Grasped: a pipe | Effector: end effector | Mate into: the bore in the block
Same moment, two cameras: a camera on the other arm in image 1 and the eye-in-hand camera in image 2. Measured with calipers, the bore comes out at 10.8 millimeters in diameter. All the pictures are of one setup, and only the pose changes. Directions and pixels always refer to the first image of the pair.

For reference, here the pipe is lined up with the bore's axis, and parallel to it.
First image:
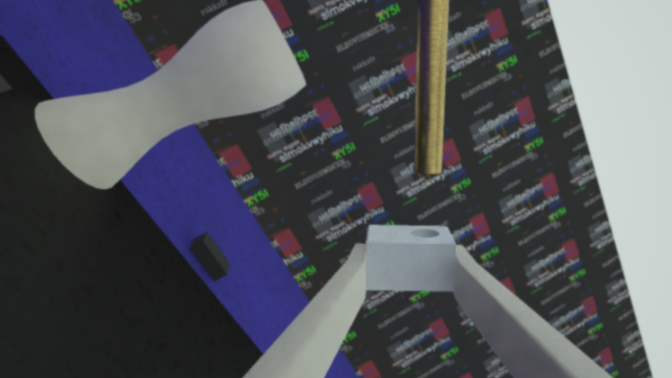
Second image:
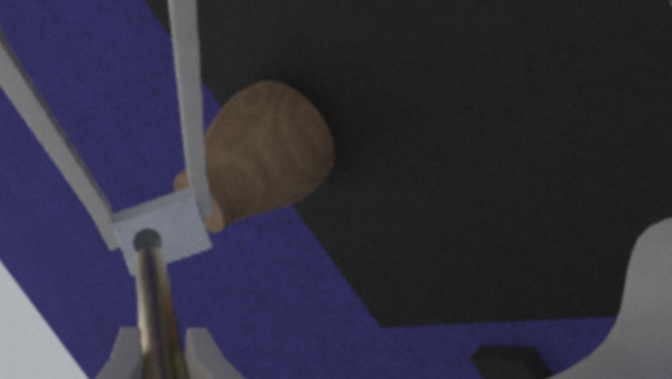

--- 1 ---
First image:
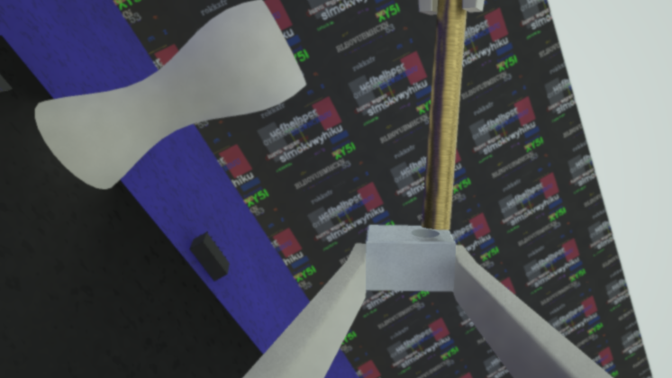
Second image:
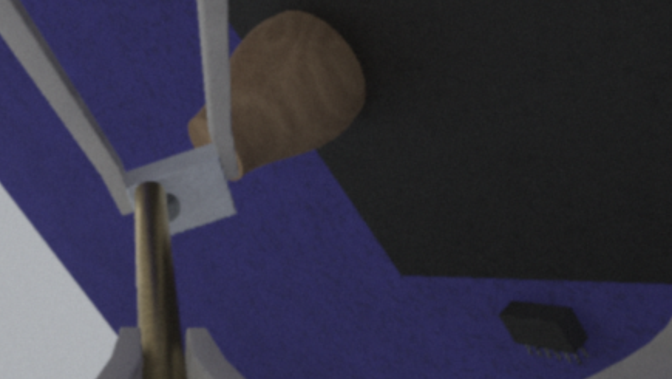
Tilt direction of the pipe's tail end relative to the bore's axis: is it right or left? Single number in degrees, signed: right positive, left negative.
2.1

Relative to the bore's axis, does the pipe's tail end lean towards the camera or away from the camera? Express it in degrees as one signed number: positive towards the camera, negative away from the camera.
-9.8
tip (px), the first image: [435, 227]
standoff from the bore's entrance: 4 mm

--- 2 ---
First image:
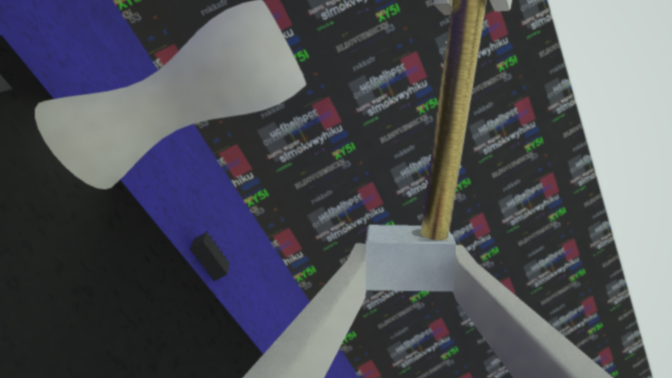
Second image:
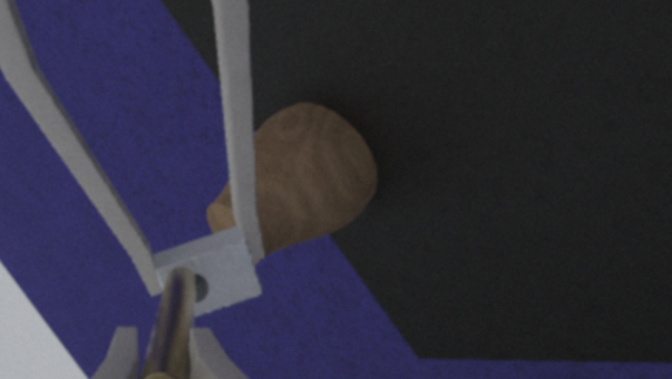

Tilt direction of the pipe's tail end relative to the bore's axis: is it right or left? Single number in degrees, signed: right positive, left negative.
5.5

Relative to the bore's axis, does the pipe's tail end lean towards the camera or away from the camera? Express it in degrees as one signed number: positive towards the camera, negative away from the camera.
6.6
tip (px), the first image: [434, 234]
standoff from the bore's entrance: 1 mm
